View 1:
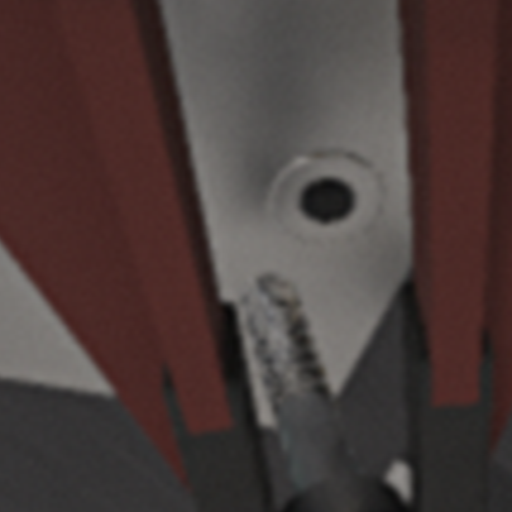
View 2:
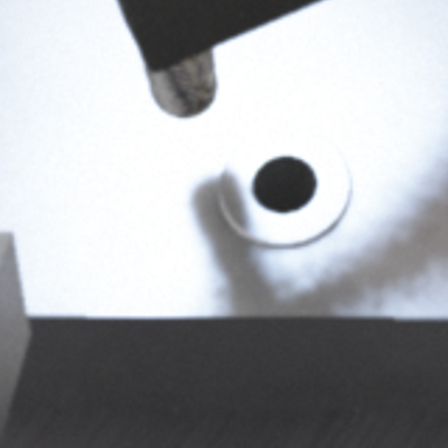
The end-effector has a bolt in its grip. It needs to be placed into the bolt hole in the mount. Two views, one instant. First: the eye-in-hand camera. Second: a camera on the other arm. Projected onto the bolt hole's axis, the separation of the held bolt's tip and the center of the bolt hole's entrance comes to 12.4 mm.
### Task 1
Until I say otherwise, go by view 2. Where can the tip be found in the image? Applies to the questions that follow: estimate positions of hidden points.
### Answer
[184, 89]

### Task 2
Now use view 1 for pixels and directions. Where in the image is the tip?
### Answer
[267, 296]

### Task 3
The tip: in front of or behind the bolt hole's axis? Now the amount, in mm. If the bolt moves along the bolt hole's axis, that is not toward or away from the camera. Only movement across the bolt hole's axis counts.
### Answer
Behind, 6.9 mm

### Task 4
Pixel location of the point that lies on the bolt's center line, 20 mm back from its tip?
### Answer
[297, 386]

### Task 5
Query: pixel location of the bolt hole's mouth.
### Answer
[327, 200]

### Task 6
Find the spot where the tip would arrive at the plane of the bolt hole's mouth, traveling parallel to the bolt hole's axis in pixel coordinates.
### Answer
[263, 245]

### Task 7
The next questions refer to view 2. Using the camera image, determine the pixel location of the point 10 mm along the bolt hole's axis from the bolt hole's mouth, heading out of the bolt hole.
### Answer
[276, 143]

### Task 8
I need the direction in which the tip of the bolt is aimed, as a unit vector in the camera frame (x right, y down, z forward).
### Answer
[-0.03, 0.27, 0.96]

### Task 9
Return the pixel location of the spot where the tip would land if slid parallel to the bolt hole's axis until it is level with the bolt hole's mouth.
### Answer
[201, 142]

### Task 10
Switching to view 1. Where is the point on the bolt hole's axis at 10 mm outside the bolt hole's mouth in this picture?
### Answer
[333, 239]

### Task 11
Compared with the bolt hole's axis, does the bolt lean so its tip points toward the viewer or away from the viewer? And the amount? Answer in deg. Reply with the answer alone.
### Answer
Away, 1.0°

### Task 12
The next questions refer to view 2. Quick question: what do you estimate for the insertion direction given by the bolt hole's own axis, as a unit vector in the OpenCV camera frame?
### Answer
[0.04, 0.39, 0.92]

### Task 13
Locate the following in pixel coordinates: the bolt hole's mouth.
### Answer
[284, 184]

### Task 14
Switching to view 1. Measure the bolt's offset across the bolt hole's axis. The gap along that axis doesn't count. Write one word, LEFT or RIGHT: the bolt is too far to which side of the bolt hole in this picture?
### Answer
LEFT

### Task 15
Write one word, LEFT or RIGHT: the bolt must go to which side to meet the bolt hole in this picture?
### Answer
RIGHT

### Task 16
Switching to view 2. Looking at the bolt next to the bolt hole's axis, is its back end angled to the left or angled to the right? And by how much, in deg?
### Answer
Right, 2.4°

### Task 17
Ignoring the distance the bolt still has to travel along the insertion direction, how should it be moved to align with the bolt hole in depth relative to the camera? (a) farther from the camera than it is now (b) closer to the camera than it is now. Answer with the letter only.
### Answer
b

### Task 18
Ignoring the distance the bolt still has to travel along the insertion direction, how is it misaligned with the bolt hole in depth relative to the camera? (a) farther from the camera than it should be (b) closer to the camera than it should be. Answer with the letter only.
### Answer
a

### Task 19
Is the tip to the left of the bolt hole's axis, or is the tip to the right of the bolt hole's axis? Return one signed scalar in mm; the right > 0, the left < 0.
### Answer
-8.4
